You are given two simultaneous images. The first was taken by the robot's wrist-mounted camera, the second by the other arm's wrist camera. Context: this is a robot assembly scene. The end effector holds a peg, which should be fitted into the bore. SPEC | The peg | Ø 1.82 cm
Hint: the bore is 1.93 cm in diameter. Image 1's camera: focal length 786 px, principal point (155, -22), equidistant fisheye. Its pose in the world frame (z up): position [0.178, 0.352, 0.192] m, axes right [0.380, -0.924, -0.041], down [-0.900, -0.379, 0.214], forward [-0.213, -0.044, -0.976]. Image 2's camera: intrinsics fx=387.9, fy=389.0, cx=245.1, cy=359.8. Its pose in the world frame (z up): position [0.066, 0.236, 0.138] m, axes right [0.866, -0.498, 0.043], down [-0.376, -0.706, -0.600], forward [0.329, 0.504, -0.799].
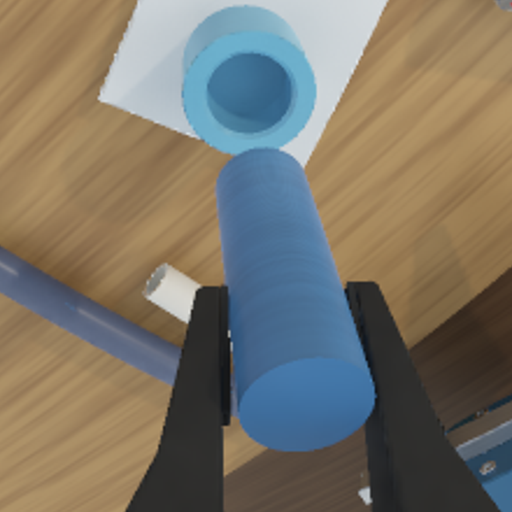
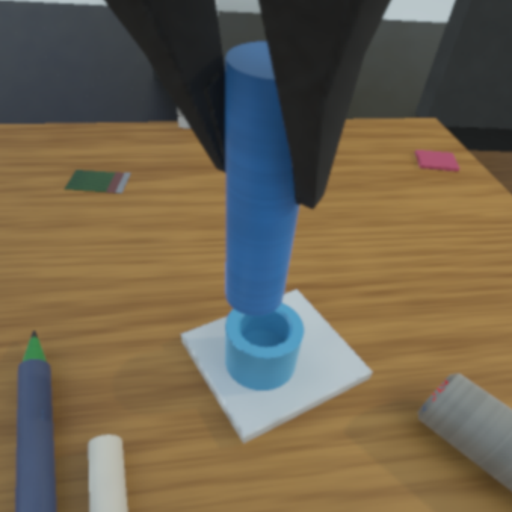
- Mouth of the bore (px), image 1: (249, 95)
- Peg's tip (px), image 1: (261, 188)
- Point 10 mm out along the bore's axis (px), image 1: (253, 112)
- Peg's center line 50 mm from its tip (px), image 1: (296, 354)
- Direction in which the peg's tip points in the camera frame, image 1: [0.02, -0.24, 0.97]
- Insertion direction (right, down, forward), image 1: [0.04, -0.21, 0.98]
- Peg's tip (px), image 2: (254, 294)
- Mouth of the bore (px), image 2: (264, 325)
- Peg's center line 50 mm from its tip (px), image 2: (269, 123)
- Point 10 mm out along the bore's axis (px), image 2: (267, 306)
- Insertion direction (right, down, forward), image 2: [-0.04, 0.60, 0.80]
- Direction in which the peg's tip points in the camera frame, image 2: [-0.04, 0.57, 0.82]
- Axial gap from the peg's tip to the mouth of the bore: 0.024 m
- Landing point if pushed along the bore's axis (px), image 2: (250, 343)
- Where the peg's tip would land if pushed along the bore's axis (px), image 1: (252, 138)

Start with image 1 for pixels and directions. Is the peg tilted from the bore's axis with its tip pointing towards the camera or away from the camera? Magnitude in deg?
Towards, 2 degrees

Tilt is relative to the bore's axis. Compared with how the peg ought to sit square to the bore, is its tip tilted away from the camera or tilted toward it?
Toward it

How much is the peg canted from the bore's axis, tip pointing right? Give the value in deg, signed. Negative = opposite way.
-1

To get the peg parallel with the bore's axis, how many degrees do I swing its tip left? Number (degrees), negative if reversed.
-1

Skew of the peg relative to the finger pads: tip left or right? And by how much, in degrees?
Left, 2 degrees

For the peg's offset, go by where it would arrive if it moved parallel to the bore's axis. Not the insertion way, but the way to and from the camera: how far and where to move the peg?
10 mm closer to the camera

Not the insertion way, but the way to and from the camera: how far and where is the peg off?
10 mm too far from the camera

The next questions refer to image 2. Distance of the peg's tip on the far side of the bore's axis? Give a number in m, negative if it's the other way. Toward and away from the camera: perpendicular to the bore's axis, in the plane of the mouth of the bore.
-0.009

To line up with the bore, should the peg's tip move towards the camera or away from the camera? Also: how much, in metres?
Away, 0.009 m
